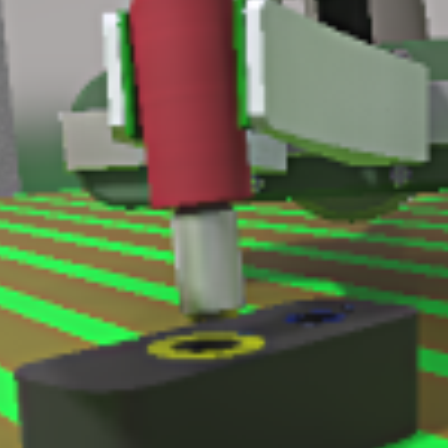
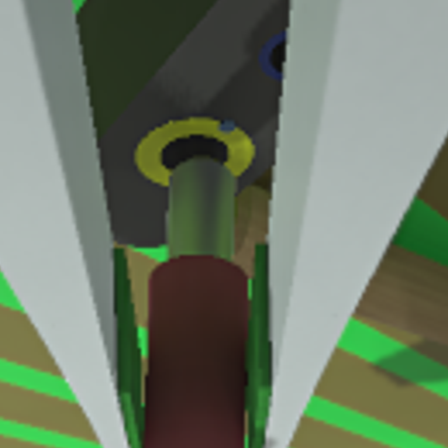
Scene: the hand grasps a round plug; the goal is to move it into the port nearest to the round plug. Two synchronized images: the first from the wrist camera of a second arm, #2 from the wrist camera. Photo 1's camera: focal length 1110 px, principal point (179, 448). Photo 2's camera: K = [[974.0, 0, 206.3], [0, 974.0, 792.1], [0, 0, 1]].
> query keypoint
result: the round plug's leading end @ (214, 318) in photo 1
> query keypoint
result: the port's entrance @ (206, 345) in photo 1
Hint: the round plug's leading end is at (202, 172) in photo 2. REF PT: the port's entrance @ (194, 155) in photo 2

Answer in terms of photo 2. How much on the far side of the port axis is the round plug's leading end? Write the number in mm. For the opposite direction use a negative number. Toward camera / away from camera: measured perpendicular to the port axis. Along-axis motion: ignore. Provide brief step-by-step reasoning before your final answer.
Photo 2: tip at (202, 172), port at (194, 155)
Photo 1: tip at (214, 318), port at (206, 345)
Let g be the gap along the axis, d the offset away from photo 2's camera, and s the offset to the right in photo 2
s ≈ 0.9 mm
In photo 2 it looks 1.8 mm out along the axis: 0.87 g + 0.49 d = 1.8
In photo 1 it looks 3.2 mm out along the axis: 0.98 g - 0.2 d - 0.04 s = 3.2
Solving: g = 3.0 mm, d = -1.6 mm
=> -1.6

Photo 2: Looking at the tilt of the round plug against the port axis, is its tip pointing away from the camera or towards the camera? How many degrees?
away, 6 degrees

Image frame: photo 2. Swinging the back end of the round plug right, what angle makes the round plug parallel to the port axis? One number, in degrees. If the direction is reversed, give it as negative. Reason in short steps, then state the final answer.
Tip at (202, 172)
30 mm back along its center line: (195, 413)
If it were straight, that would be at (214, 422)
The difference has a component of 18.2 px left
At about 8.12 px/mm, that's 18.2 / 8.12 = 2.2 mm
Its back end leans asin(2.2 / 30) = 4° that way, so its tip points right
=> 4

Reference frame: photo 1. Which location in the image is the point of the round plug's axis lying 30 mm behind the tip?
(188, 67)

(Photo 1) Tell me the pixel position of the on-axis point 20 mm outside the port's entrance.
(196, 179)

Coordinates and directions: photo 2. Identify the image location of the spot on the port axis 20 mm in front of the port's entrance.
(202, 321)

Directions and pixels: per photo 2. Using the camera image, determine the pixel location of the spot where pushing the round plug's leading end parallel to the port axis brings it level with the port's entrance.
(201, 147)

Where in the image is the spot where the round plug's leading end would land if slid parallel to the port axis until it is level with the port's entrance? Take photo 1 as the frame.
(215, 342)
